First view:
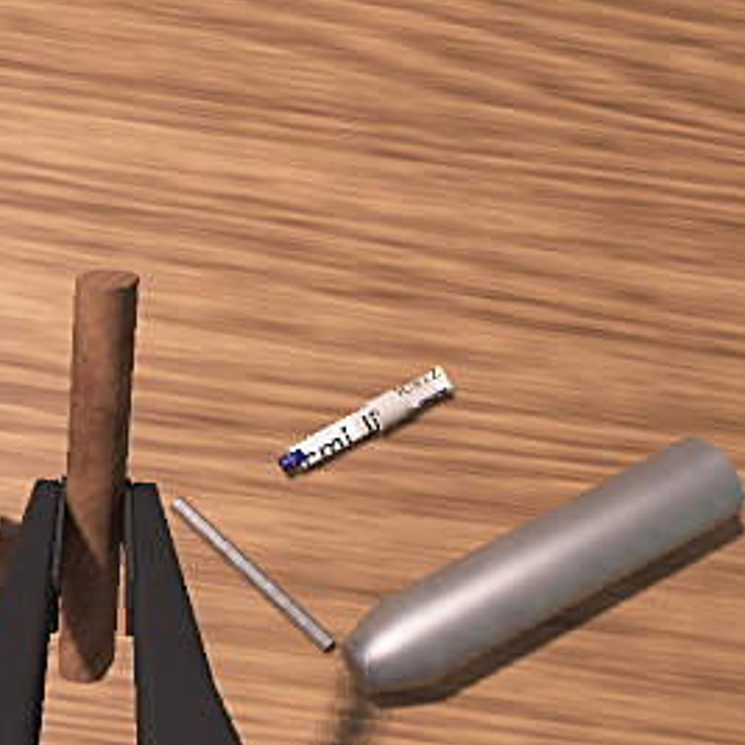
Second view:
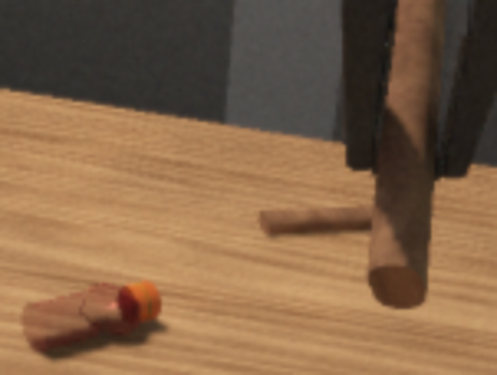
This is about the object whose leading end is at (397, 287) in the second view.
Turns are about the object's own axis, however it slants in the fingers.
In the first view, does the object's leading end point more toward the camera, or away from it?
Away
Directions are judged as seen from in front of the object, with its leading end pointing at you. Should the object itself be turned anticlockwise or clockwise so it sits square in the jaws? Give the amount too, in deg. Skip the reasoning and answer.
Clockwise, 16°
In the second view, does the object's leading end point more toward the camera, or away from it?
Toward
